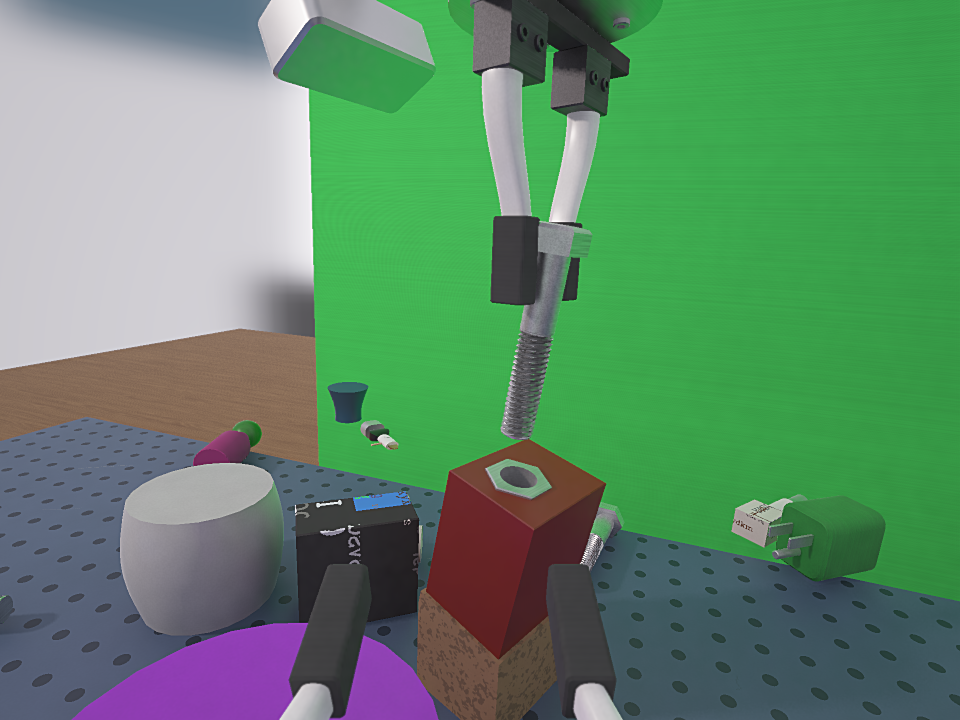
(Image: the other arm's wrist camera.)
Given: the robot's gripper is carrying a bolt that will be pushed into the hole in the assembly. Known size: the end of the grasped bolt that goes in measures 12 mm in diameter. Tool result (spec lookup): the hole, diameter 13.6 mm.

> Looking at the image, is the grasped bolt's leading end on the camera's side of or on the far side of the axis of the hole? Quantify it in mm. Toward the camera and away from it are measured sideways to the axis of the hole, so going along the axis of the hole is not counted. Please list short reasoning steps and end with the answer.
Tip at [516, 432], hole at [518, 476]
Gap along the axis ≈ 14.0 mm
Pushed straight in, it lands at [508, 466]
Its miss has a component of 7.4 px away from the camera
Scale that way ≈ 1.44 px/mm
Offset = 7.4 / 1.44 = 5.1 mm
=> Far side, 5.1 mm

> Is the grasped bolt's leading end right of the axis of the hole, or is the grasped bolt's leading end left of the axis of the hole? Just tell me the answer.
Left

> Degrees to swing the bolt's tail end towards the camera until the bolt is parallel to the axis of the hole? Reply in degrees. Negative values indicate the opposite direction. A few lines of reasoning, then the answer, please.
If it were straight, the bolt would be seen about 64° from end-on
It's seen about 65° from end-on
Its tail end leans 65 - 64 = 1° away from the camera, so its tip points towards the camera
=> 1

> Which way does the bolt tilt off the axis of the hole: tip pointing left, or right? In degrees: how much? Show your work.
Tip at [516, 432]
50 mm back along its center line: [544, 294]
If it were straight, that would be at [548, 296]
The difference has a component of 4.7 px left
At about 3.11 px/mm, that's 4.7 / 3.11 = 1.5 mm
Its tail end leans asin(1.5 / 50) = 2° that way, so its tip points right
=> Right, 2 degrees
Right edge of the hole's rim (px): [537, 481]
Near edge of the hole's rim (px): [516, 486]
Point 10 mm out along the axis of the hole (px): [524, 452]
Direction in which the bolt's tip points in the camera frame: [-0.16, 0.94, 0.31]
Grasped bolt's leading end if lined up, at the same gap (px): [527, 442]
